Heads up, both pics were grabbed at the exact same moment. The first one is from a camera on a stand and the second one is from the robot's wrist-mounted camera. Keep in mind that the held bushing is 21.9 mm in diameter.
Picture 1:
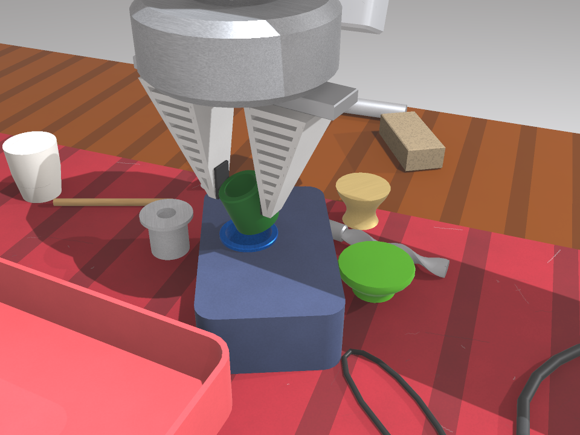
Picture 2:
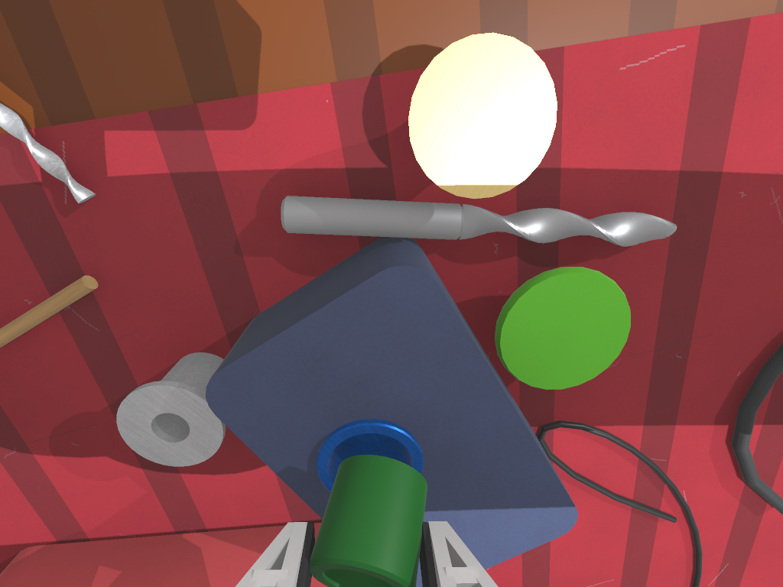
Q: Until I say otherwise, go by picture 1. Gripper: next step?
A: Tilt the held bushing's back end 20.2 deg right and 7.0 deg to the far side, pivoting on its leading end. Move the held bushing 4 mm left and 1 mm to the near side. Then push it straight in.
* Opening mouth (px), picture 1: (248, 231)
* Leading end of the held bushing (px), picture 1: (257, 218)
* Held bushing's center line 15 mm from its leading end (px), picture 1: (245, 195)
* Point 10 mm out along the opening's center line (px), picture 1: (248, 214)
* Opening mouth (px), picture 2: (370, 466)
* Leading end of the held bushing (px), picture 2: (382, 479)
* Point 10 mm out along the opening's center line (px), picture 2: (370, 500)
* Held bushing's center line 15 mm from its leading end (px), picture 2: (367, 549)
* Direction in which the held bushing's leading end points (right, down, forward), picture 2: [0.19, -0.61, 0.77]
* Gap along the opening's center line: 7 mm
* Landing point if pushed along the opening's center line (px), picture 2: (381, 457)
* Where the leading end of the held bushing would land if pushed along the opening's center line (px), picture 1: (257, 230)

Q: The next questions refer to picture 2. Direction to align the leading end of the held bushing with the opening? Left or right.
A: Left

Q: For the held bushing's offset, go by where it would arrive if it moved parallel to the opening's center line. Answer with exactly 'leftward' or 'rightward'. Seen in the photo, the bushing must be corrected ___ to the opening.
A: leftward
